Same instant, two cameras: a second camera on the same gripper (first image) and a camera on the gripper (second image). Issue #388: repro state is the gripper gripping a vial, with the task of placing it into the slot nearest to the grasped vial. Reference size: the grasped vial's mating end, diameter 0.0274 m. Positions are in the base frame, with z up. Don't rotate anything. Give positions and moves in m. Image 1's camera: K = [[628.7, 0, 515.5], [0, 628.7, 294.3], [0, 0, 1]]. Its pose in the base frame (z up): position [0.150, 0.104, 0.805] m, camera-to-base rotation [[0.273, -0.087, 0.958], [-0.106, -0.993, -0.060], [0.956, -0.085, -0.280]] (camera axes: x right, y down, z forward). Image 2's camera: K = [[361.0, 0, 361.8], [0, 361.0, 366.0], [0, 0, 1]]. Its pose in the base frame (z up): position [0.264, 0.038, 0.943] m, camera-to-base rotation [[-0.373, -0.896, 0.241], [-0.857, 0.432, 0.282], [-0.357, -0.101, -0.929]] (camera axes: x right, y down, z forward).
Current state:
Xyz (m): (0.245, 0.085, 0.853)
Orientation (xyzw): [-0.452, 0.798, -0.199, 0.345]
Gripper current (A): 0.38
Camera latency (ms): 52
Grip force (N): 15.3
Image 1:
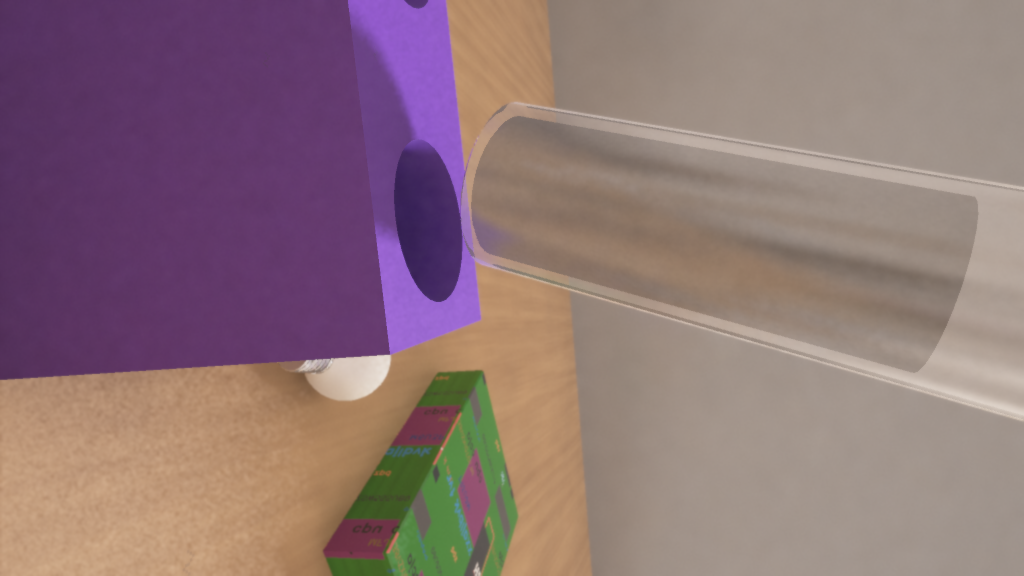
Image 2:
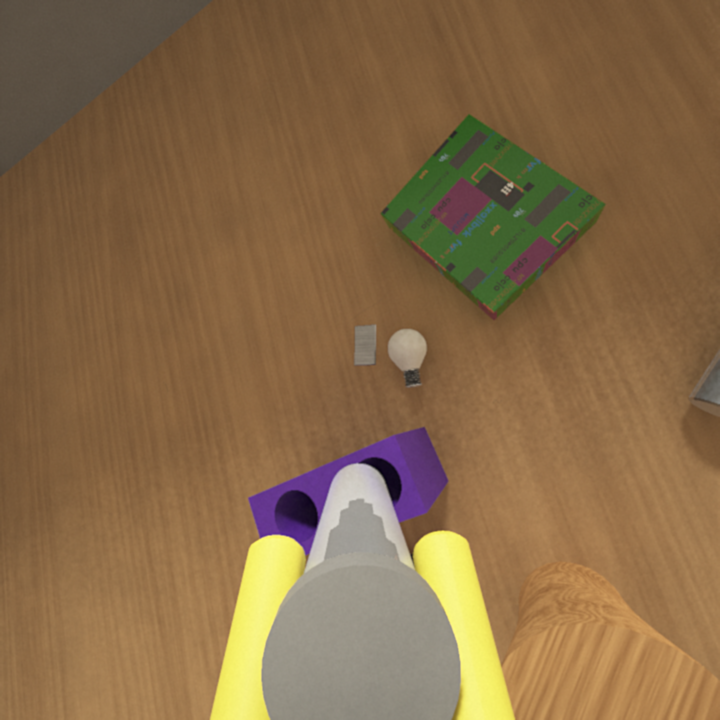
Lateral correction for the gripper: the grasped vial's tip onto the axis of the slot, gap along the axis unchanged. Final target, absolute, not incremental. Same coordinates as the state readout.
(0.244, 0.080, 0.853)
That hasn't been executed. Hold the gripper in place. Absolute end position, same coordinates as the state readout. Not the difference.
(0.245, 0.085, 0.853)
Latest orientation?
[-0.452, 0.798, -0.199, 0.345]
